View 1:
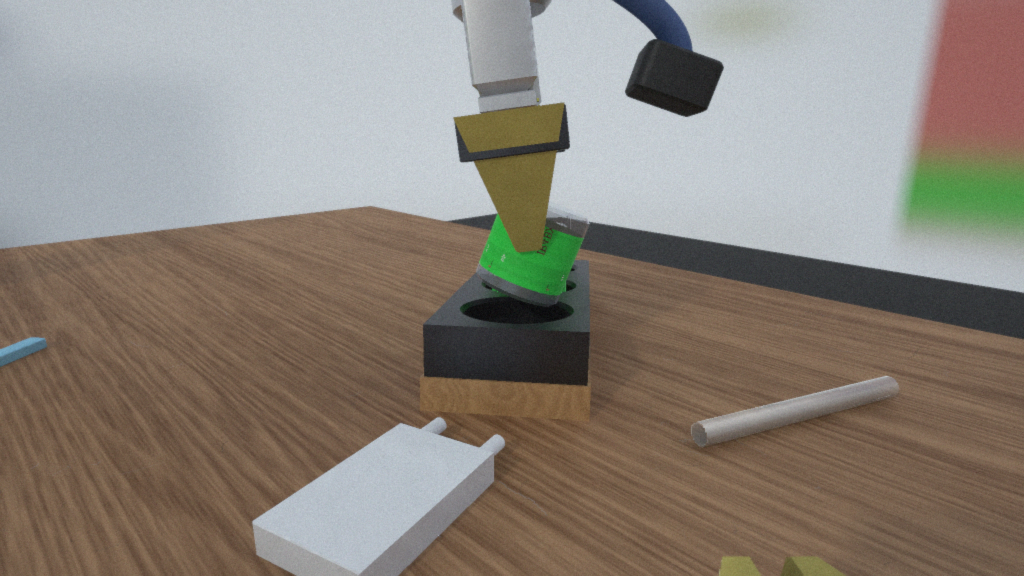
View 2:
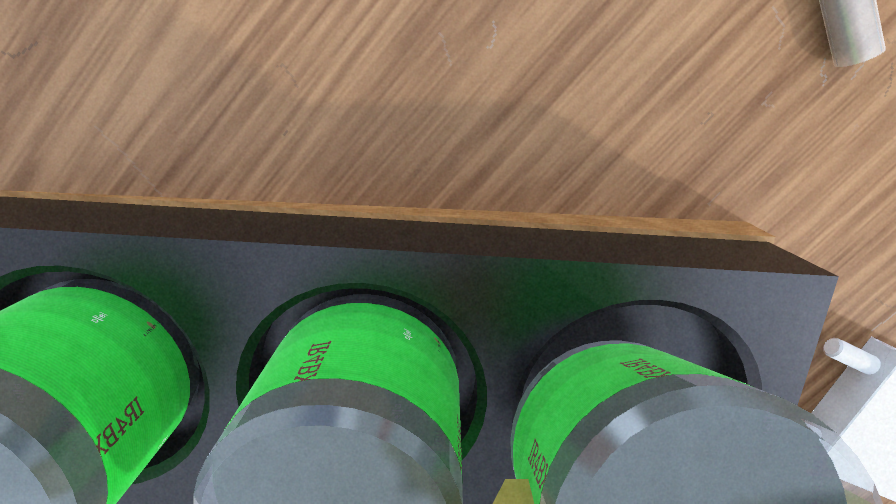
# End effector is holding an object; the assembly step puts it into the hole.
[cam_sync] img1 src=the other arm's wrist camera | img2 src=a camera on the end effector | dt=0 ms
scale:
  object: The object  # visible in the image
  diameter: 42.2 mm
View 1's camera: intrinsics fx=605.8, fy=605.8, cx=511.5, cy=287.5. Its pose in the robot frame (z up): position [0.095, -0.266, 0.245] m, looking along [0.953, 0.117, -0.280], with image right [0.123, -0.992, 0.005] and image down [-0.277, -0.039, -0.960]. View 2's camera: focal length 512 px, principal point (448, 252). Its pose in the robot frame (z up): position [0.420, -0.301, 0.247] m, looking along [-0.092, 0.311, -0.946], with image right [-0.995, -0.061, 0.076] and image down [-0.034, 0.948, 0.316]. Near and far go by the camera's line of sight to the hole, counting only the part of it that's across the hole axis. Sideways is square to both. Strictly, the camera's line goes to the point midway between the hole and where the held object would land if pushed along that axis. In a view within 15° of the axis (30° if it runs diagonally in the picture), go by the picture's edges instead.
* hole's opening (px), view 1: (516, 308)
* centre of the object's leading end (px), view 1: (515, 289)
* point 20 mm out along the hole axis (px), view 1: (517, 267)
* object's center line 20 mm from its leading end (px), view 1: (530, 251)
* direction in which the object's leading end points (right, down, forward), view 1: [-0.36, 0.91, 0.20]
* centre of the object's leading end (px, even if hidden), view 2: (612, 442)
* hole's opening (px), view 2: (636, 413)
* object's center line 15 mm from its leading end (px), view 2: (638, 470)
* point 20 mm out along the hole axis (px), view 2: (674, 481)
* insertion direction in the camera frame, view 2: [0.00, -0.31, 0.95]
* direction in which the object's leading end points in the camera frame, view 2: [0.01, 0.04, 1.00]
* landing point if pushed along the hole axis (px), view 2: (601, 418)
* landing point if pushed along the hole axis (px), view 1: (515, 305)
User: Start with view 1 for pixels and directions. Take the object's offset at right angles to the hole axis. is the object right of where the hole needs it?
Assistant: no
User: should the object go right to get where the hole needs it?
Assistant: yes
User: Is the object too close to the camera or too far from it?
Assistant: Too far
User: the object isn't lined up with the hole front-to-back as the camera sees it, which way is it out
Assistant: back, away from the camera
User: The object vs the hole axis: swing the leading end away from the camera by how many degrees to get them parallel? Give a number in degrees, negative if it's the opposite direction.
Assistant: 0
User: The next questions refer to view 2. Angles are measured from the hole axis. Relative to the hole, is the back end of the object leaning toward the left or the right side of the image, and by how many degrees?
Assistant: Toward the right side, 9 degrees
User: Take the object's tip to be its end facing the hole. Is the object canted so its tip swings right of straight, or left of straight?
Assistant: Left
